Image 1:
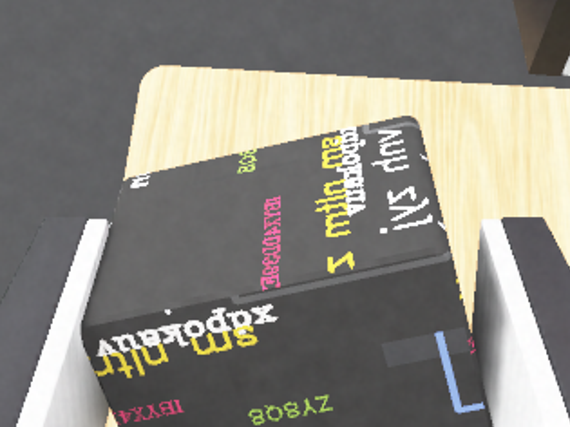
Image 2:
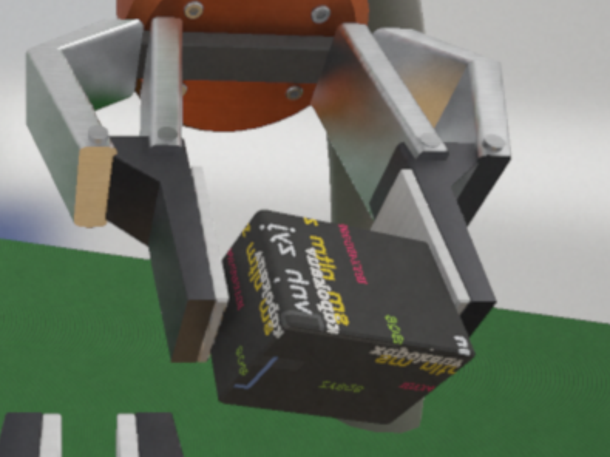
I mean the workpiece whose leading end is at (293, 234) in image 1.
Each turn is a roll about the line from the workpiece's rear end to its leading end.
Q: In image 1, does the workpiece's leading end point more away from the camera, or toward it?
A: Away

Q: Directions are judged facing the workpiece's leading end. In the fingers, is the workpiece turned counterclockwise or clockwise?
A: Clockwise

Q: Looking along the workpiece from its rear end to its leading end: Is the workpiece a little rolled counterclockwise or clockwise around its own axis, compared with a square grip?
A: Counterclockwise
